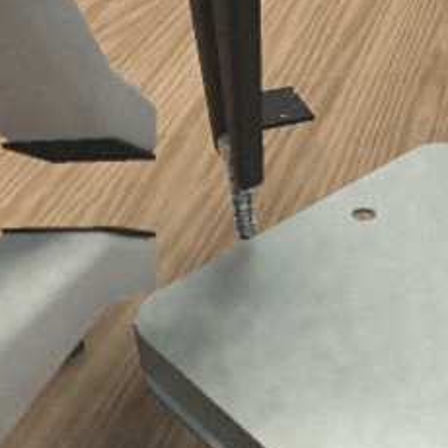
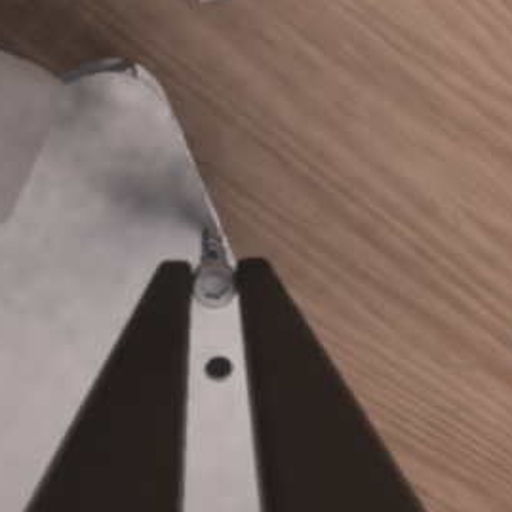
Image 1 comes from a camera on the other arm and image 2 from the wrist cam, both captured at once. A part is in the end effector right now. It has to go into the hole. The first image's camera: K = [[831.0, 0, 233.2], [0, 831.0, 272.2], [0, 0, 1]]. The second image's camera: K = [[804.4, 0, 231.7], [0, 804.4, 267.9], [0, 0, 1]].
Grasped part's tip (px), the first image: [245, 234]
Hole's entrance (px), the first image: [364, 213]
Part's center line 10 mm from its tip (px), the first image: [242, 203]
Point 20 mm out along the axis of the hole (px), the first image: [367, 146]
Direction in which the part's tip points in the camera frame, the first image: [0.09, 0.71, 0.70]
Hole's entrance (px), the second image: [218, 369]
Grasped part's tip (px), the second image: [212, 236]
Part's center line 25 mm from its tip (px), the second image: [214, 280]
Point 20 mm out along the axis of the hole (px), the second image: [228, 419]
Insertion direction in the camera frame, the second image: [-0.11, -0.39, 0.92]
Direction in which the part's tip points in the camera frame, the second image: [-0.03, -0.34, 0.94]
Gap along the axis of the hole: 4 mm
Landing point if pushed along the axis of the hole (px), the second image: [211, 230]
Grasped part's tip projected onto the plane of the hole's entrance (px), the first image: [246, 246]

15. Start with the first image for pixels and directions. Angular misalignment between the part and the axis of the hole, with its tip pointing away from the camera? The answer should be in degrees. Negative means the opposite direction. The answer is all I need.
5

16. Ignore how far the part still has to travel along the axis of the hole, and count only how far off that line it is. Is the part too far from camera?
No
